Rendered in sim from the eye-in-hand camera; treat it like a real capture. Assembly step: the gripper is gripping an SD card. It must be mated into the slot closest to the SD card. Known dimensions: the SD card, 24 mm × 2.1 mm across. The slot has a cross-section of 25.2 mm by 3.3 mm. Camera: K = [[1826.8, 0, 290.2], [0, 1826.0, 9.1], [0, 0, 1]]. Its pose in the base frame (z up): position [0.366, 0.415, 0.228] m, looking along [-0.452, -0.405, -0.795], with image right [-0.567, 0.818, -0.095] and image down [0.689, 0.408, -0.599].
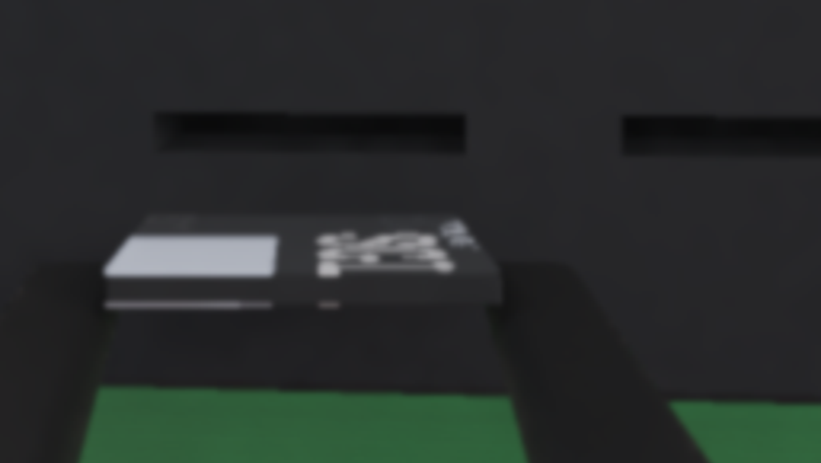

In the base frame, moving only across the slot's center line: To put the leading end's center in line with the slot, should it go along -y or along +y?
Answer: -y
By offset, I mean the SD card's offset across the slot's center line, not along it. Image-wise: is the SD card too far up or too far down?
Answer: Too far down
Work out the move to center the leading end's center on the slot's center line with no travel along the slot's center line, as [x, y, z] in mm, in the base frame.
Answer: [-4.6, -2.7, 4.5]
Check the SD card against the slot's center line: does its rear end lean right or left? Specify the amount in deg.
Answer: Right, 6 degrees
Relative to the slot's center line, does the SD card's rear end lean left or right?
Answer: Right
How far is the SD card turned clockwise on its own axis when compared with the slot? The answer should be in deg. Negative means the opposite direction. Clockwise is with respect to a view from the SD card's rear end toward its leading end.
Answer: 0
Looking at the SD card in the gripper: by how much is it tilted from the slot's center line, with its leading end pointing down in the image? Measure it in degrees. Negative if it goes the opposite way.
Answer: 4
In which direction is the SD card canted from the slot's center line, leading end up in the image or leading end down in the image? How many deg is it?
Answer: Down, 4 degrees
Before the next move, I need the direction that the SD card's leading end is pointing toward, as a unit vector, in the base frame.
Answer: [-0.45, -0.40, -0.80]
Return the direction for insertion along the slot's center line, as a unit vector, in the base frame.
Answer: [-0.55, -0.33, -0.77]
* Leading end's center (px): [302, 228]
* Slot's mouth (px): [307, 133]
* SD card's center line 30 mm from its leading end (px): [302, 284]
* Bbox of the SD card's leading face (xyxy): [148, 215, 456, 242]
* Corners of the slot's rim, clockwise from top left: [153, 111], [465, 113], [465, 155], [153, 151]
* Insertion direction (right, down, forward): [0.12, -0.06, 0.99]
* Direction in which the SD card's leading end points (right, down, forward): [0.01, 0.01, 1.00]
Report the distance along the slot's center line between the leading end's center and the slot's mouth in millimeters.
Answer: Can't tell exactly from nearly end-on: roughly 2 to 18 mm. A side view would help.
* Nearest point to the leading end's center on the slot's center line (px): [301, 139]
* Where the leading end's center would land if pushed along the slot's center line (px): [308, 219]
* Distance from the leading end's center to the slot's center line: 7 mm
